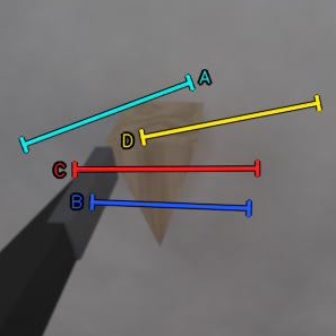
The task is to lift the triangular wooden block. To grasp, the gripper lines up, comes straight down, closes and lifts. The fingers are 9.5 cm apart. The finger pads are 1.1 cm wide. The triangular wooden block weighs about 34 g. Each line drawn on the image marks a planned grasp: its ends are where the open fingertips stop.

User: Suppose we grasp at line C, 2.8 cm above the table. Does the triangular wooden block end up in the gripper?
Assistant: Yes.
